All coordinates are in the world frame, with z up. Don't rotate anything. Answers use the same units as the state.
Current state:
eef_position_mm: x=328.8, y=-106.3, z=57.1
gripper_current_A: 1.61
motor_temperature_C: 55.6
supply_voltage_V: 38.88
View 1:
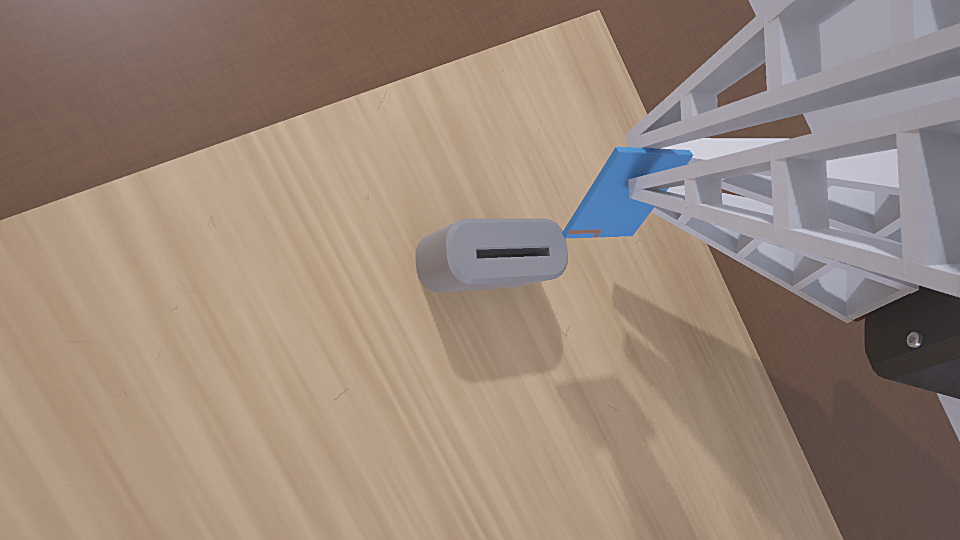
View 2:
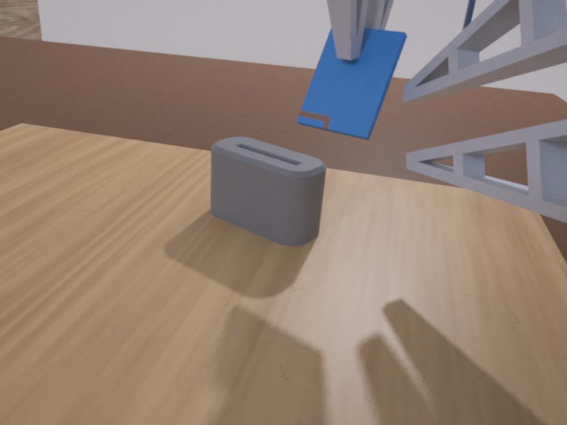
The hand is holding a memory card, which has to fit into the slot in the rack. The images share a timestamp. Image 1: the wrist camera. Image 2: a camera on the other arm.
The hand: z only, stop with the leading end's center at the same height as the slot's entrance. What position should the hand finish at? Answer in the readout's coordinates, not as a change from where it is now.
x=328.8, y=-106.3, z=45.2

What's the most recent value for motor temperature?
55.6 C
